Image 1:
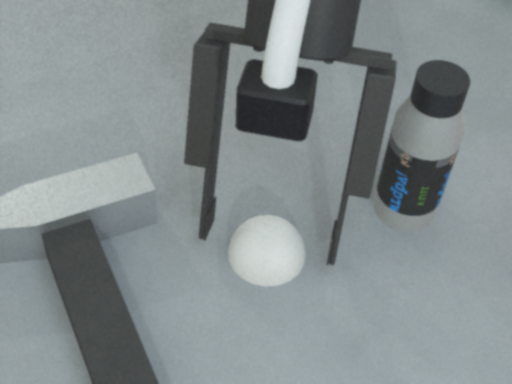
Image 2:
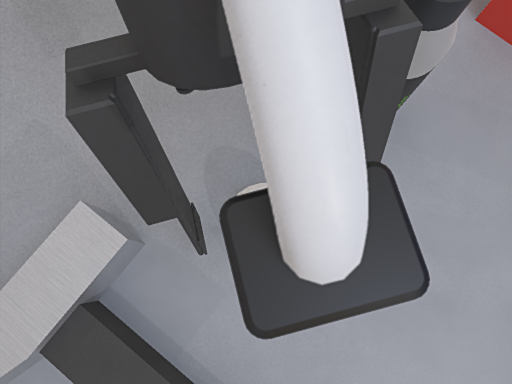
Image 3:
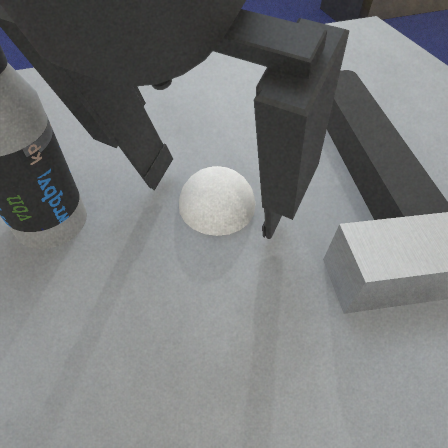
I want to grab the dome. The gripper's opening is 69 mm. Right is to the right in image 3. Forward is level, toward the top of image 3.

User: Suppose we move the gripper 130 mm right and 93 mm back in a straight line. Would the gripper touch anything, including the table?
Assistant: Yes.
